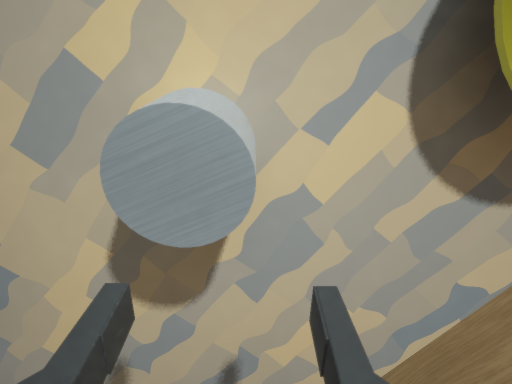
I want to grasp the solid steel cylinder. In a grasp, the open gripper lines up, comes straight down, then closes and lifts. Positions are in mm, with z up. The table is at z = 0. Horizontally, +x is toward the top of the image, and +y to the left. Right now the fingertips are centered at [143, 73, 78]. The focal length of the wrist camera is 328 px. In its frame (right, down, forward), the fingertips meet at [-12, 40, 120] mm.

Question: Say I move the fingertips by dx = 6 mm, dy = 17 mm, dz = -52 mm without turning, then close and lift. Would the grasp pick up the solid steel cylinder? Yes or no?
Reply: No

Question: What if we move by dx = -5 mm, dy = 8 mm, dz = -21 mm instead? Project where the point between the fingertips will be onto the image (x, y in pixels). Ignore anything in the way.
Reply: [207, 276]

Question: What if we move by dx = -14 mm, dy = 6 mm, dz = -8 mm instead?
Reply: [210, 315]

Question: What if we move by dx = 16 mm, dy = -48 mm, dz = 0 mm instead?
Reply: [358, 265]

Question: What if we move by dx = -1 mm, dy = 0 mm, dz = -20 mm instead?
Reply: [226, 270]
